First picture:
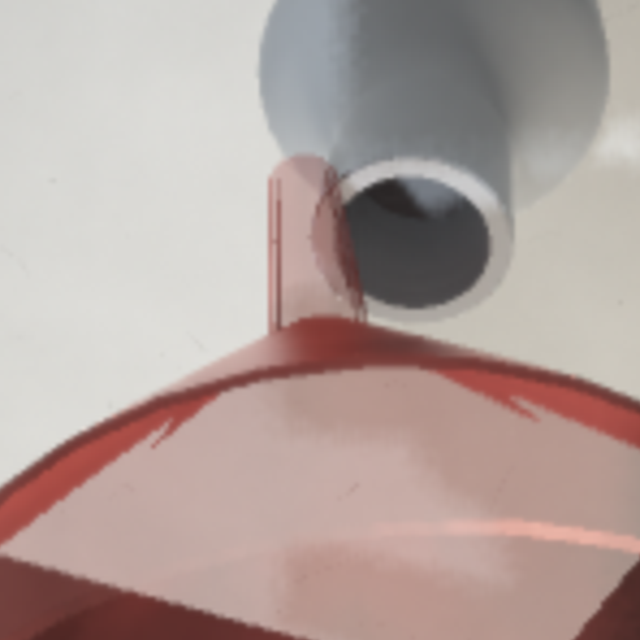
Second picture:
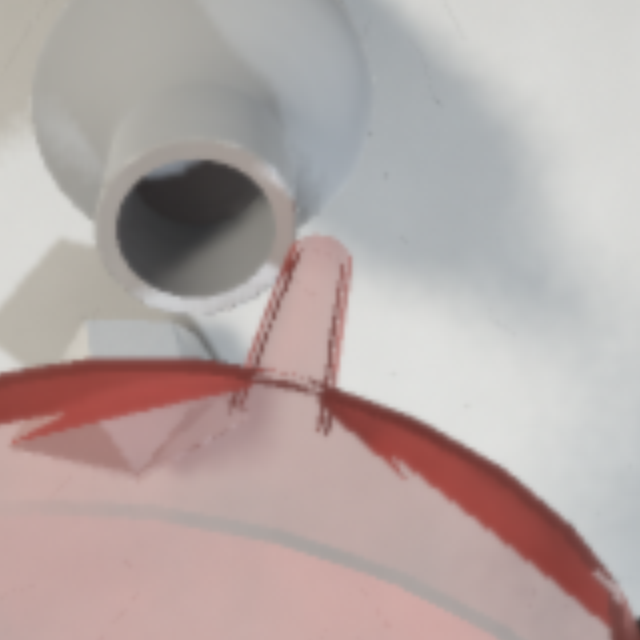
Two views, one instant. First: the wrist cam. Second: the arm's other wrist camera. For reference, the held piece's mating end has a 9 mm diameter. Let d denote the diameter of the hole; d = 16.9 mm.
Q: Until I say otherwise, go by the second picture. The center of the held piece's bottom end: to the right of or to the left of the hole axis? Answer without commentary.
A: Right

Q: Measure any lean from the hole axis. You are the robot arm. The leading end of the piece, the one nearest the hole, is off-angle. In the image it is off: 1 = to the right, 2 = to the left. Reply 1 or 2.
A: 1

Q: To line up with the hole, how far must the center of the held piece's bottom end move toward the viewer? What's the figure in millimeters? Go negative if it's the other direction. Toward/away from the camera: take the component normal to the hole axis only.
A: 4

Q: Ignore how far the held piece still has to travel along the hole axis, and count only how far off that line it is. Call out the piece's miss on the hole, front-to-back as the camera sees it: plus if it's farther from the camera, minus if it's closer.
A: +4 mm
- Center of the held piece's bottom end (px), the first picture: (303, 184)
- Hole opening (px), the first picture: (411, 244)
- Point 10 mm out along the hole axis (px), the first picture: (404, 297)
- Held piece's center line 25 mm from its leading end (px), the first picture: (318, 333)
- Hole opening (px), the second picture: (195, 230)
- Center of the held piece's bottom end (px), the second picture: (319, 263)
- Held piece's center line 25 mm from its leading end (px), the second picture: (286, 393)
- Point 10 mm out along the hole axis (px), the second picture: (193, 272)
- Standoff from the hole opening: 1 mm
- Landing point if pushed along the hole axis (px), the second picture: (318, 258)
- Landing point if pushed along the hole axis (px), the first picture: (305, 178)
